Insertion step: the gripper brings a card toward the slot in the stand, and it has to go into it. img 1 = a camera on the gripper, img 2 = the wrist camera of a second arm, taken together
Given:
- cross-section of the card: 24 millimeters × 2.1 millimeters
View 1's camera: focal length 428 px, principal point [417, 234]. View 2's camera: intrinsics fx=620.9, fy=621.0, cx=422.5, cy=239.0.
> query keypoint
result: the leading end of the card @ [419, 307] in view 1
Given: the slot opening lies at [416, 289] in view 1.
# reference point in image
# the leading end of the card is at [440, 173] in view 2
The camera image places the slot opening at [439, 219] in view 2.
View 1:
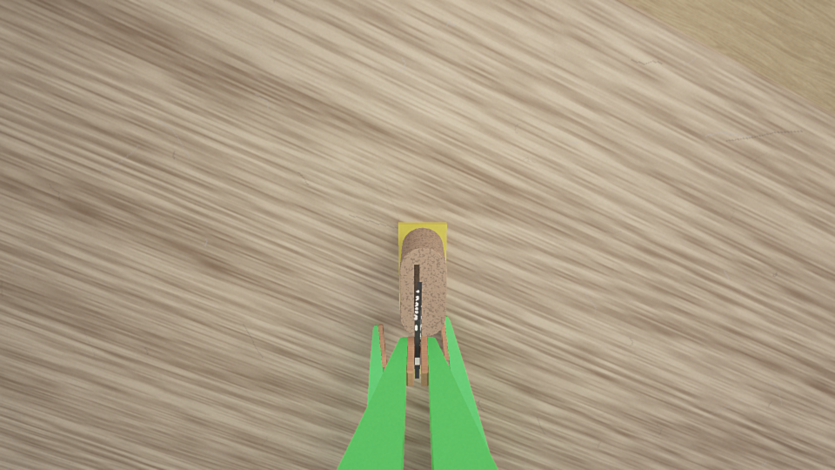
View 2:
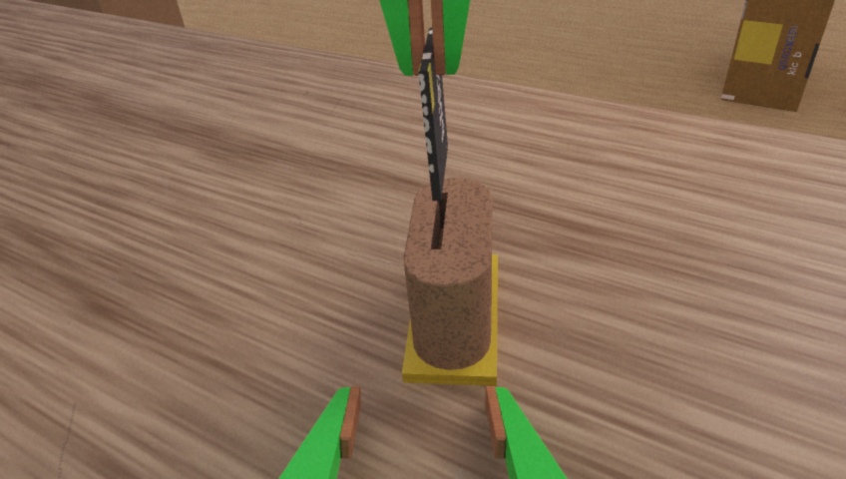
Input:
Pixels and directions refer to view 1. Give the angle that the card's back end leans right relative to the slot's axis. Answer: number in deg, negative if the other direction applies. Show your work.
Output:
Leading end at [419, 307]
30 mm back along its center line: [417, 347]
If it were straight, that would be at [419, 347]
The difference has a component of 2.5 px left
At about 2.78 px/mm, that's 2.5 / 2.78 = 0.9 mm
Its back end leans asin(0.9 / 30) = 2° that way, so its leading end points right
Final answer: -2
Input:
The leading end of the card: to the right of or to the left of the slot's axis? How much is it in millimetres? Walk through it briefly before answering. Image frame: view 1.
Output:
Leading end at [419, 307], slot at [416, 289]
Gap along the axis ≈ 15.2 mm
Pushed straight in, it lands at [419, 291]
Its miss has a component of 2.5 px right
Scale that way ≈ 2.18 px/mm
Offset = 2.5 / 2.18 = 1.1 mm
Final answer: Right, 1.1 mm
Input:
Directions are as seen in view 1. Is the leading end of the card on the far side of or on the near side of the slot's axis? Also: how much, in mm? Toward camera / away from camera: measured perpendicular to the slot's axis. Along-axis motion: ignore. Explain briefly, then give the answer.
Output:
View 1: leading end at [419, 307], slot at [416, 289]
View 2: leading end at [440, 173], slot at [439, 219]
Let g be the gap along the axis, d the offset away from view 1's camera, and s the offset to the right in view 1
s ≈ 1.1 mm
In view 1 it looks 7.6 mm out along the axis: 0.43 g + 0.9 d - 0.01 s = 7.6
In view 2 it looks 11.3 mm out along the axis: 0.8 g - 0.6 d - 0.07 s = 11.3
Solving: g = 15.1 mm, d = 1.2 mm
Final answer: Far side, 1.2 mm
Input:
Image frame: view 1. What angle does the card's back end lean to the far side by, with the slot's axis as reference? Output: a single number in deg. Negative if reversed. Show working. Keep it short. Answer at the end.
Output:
If it were straight, the card would be seen about 28° from end-on
It's seen about 28° from end-on
Its back end leans 28 - 28 = 0°
Final answer: 0
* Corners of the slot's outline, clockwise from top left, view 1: [413, 264], [419, 264], [419, 313], [414, 313]
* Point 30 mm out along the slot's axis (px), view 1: [416, 322]
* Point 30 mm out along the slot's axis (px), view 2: [433, 117]
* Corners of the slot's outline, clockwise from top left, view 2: [438, 192], [447, 192], [441, 249], [430, 249]
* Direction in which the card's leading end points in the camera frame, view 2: [0.10, 0.78, 0.62]
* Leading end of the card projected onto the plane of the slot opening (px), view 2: [443, 222]
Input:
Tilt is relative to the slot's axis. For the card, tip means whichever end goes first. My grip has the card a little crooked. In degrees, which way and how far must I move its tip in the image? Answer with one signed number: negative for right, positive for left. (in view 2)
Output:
2°
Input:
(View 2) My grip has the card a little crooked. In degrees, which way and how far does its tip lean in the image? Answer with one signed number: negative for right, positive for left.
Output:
-2°
